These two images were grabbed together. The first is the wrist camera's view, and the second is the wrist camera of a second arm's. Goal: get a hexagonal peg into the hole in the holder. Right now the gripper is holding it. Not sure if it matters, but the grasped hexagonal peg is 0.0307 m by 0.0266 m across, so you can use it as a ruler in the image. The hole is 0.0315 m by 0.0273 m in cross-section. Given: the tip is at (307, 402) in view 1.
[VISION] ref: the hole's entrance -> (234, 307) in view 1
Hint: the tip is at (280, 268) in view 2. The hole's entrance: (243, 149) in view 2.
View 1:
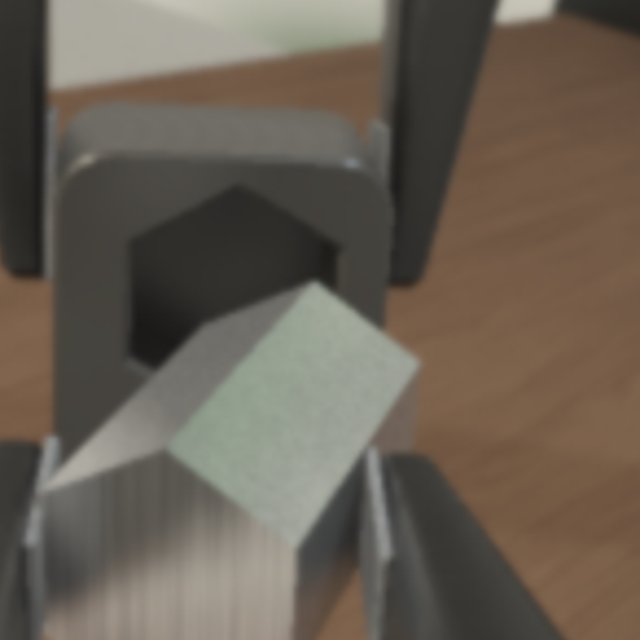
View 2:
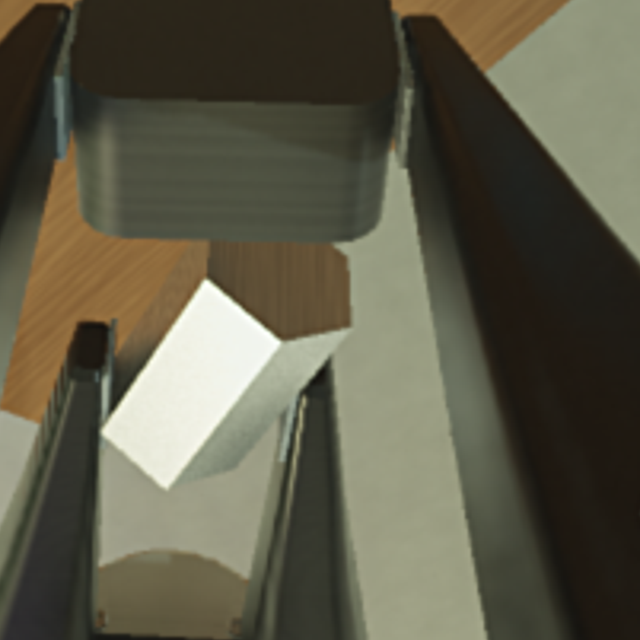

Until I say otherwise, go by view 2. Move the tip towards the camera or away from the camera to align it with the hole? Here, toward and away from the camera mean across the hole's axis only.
towards
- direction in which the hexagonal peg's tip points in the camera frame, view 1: [0.30, -0.42, 0.85]

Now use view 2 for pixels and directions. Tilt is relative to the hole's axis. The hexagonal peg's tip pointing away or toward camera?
toward

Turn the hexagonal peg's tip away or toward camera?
away
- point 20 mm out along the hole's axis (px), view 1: (245, 362)

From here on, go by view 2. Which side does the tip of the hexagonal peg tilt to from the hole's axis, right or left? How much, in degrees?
right, 24°

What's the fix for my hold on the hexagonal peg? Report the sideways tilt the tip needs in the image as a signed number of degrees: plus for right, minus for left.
-24°
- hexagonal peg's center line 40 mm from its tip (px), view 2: (185, 397)

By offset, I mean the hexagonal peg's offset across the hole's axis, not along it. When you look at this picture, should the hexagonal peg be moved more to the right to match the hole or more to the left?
left
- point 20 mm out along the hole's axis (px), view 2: (240, 241)
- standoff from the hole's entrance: 28.1 mm
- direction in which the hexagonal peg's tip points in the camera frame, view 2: [0.44, -0.70, -0.55]
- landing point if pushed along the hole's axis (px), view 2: (288, 142)

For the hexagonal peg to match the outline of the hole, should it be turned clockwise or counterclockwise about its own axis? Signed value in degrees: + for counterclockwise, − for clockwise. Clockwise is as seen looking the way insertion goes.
0
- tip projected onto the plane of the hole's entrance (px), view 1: (285, 320)
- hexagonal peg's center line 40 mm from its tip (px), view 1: (186, 560)

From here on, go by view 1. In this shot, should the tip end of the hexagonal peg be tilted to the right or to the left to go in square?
It should be tilted to the left.

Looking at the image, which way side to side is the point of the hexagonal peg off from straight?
Right
